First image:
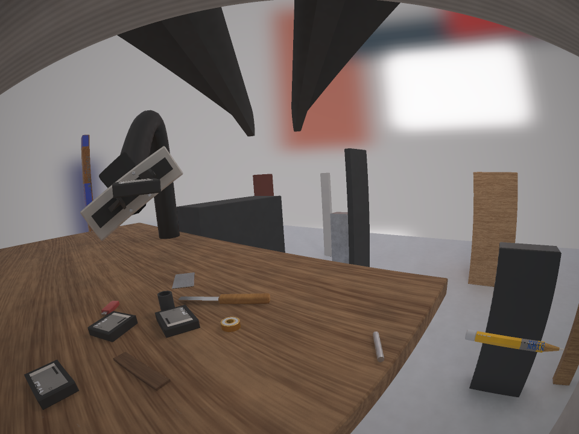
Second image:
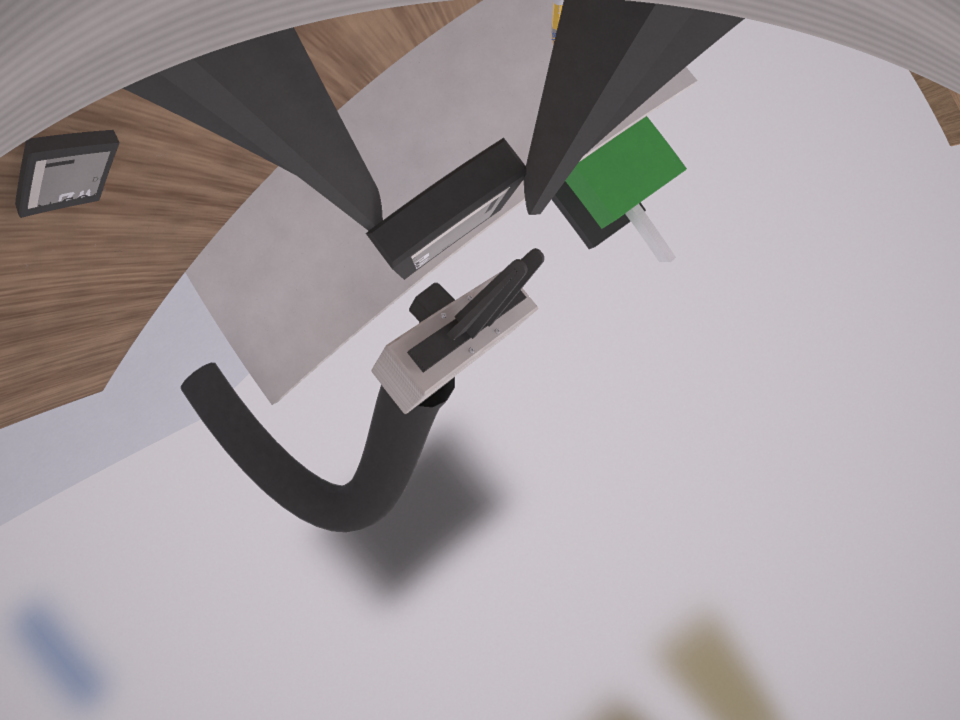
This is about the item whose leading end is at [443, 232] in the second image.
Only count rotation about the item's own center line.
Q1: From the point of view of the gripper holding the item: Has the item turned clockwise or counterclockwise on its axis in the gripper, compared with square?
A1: Counterclockwise
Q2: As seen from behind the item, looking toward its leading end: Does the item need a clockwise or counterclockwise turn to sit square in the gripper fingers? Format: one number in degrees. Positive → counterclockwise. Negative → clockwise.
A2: -31
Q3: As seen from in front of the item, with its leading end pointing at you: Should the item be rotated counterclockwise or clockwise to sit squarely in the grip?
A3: Counterclockwise
